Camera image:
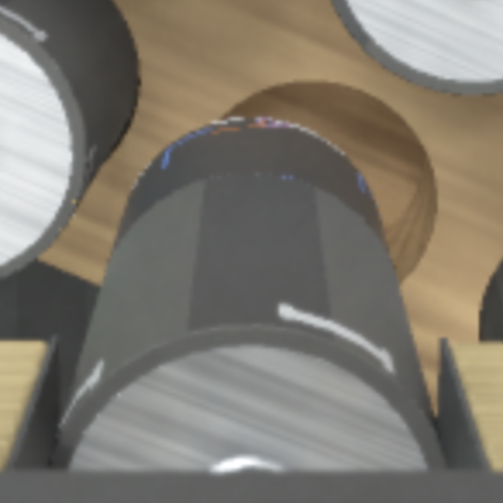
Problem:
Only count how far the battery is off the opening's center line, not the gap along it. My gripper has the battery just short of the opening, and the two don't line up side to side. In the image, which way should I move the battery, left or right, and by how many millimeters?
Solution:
Right, 7.3 mm
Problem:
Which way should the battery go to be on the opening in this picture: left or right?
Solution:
right
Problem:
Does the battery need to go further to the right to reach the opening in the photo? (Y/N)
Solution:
Y
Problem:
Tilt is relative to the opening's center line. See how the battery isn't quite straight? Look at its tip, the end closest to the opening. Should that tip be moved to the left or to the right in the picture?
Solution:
Right
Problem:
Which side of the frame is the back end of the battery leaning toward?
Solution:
Right
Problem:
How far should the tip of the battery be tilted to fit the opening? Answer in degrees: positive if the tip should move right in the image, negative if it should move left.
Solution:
+3°
